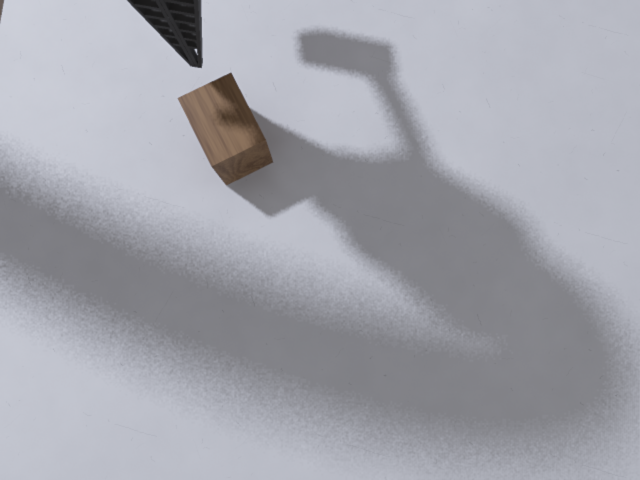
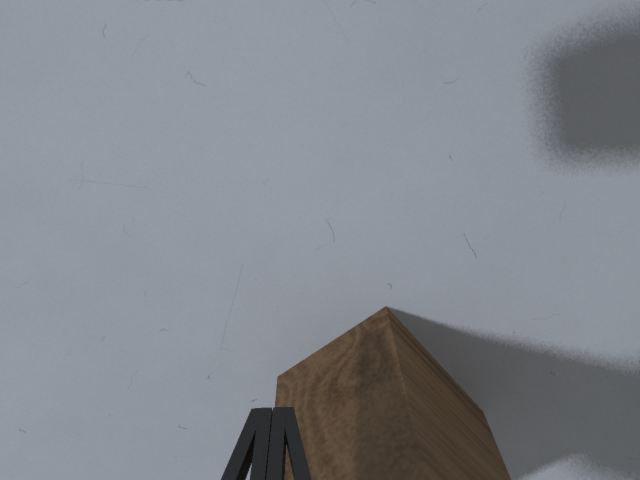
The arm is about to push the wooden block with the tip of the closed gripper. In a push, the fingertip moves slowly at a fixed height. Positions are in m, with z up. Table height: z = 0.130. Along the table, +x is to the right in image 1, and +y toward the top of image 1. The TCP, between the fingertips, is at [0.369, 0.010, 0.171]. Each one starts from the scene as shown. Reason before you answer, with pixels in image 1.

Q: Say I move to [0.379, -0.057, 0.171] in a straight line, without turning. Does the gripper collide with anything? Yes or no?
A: Path of the gripper's tip: [196, 64] to [209, 161]
Height above the table: 0.041 m to 0.041 m
After 0.016 m, a finger hits the wooden block at [204, 85].
Answer: Yes

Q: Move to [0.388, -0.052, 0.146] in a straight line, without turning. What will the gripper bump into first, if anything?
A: Path of the gripper's tip: [196, 64] to [229, 165]
Height above the table: 0.041 m to 0.016 m
After 0.016 m, a finger hits the wooden block at [209, 83].
Answer: The wooden block

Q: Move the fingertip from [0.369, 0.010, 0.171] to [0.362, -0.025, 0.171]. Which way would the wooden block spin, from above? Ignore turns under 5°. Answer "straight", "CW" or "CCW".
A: Center of mass: [228, 132]
Path: [196, 64] to [185, 114]
Looking along the push, its line passes 0.027 m right of the center of mass.
Pushing on the right turns it counterclockwise.
Answer: CCW

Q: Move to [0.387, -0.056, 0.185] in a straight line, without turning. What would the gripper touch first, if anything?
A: Path of the gripper's tip: [196, 64] to [216, 154]
Height above the table: 0.041 m to 0.055 m
After 0.016 m, a finger hits the wooden block at [206, 84].
Answer: The wooden block

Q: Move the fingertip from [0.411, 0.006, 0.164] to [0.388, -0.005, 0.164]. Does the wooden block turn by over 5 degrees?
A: Center of mass: [228, 132]
Path: [260, 75] to [226, 91]
Looking along the push, its line passes 0.023 m right of the center of mass.
Pushing on the right turns it counterclockwise.
Answer: Yes.
